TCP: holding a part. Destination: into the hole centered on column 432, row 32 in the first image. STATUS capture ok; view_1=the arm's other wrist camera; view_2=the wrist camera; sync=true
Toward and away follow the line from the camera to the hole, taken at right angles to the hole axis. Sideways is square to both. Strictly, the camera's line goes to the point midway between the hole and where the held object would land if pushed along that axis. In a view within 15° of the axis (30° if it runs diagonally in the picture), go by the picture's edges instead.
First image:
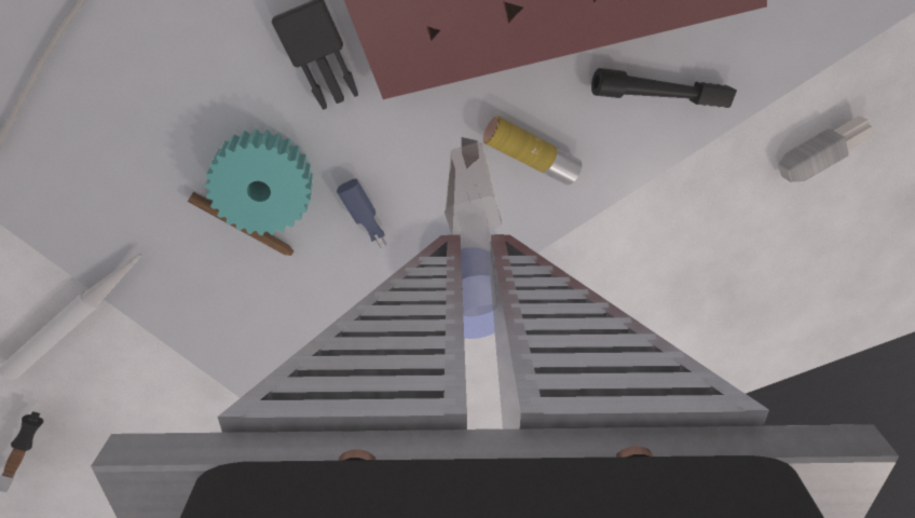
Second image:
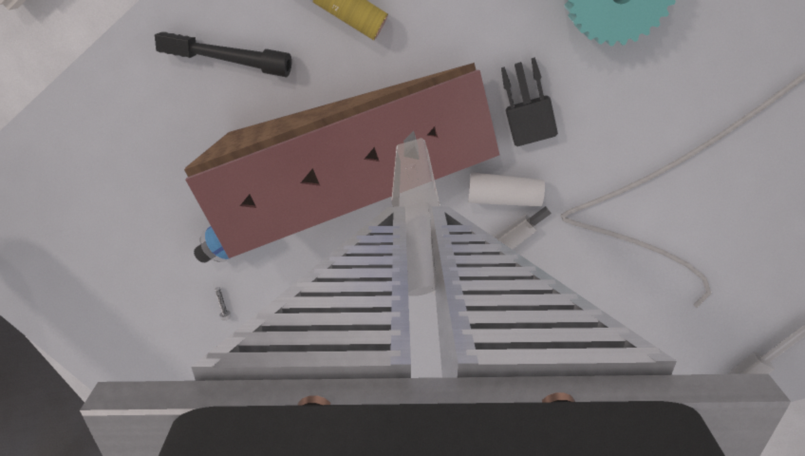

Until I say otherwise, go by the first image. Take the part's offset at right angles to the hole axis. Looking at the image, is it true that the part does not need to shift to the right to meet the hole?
Yes
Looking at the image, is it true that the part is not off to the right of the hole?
No
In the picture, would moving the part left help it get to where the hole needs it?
Yes
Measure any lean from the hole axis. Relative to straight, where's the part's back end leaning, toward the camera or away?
It's leaning toward the camera.
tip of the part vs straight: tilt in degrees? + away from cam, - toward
+11°
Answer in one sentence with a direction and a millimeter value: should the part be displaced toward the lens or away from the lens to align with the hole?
It should be displaced 1 mm toward the lens.
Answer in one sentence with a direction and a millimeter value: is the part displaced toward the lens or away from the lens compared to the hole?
It is displaced 1 mm away from the lens.
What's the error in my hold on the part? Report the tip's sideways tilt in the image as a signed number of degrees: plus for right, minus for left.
-7°
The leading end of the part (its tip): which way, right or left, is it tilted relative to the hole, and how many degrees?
Left, 7°
